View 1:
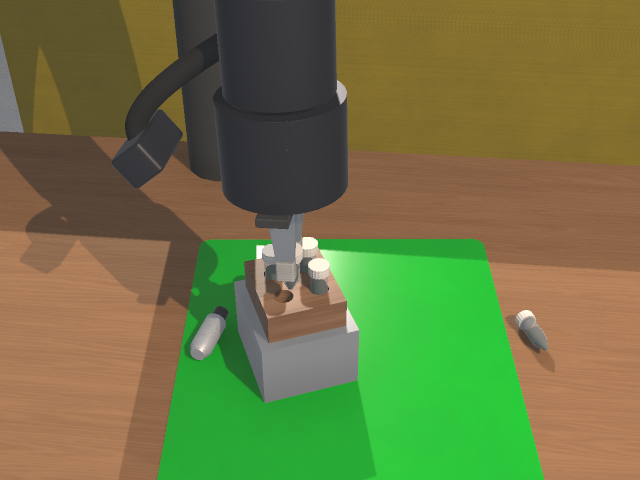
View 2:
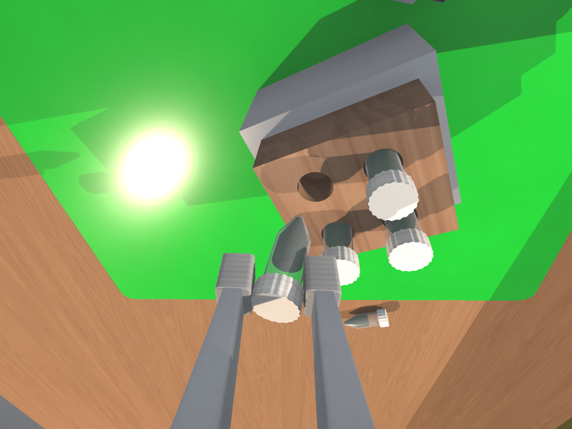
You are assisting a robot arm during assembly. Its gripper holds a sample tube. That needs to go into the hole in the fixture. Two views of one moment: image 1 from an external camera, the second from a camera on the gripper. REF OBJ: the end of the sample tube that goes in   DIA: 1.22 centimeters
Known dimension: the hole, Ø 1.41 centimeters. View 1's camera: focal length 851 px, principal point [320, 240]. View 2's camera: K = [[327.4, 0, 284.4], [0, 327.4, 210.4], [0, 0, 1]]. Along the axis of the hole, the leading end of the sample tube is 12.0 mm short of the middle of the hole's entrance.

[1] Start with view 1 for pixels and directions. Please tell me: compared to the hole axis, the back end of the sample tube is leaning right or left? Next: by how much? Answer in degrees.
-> Right, 2°

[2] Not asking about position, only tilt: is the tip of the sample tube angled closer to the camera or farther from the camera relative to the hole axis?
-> Farther

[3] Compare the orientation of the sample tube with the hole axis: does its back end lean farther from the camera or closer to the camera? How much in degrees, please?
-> Closer, 8°

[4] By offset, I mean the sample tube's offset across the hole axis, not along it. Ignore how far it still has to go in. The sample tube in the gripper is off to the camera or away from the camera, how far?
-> To the camera, 6.3 mm.

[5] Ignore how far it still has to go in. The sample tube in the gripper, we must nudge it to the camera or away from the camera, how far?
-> Away from the camera, 6.3 mm.
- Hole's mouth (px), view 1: [283, 296]
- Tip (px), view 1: [290, 288]
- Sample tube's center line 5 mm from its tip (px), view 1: [290, 283]
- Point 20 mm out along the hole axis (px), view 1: [282, 274]
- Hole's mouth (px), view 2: [315, 187]
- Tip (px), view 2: [299, 218]
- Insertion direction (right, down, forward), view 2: [0.09, -0.63, 0.77]
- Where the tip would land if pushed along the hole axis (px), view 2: [301, 198]
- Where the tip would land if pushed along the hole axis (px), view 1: [290, 301]
